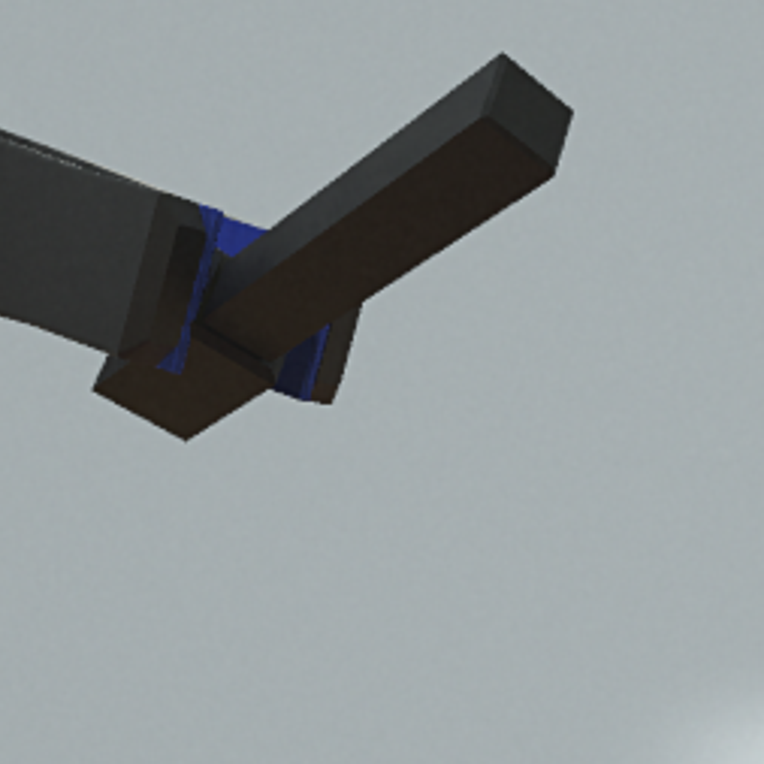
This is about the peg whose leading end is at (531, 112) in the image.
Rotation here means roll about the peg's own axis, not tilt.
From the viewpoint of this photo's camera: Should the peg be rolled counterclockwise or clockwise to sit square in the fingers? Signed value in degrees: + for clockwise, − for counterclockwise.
-26
